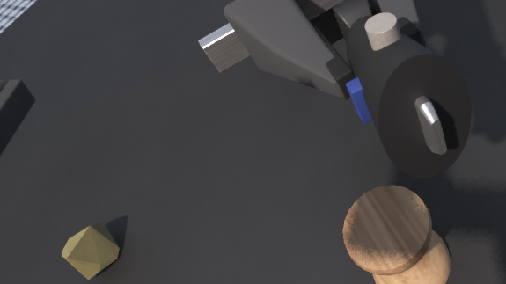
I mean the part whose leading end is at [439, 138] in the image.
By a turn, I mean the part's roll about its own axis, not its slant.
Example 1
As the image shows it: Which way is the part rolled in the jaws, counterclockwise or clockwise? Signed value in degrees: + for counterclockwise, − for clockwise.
-3
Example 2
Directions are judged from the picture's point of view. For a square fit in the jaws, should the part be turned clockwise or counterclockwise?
Counterclockwise
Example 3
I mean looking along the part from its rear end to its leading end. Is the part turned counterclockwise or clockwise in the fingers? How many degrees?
Counterclockwise, 3 deg
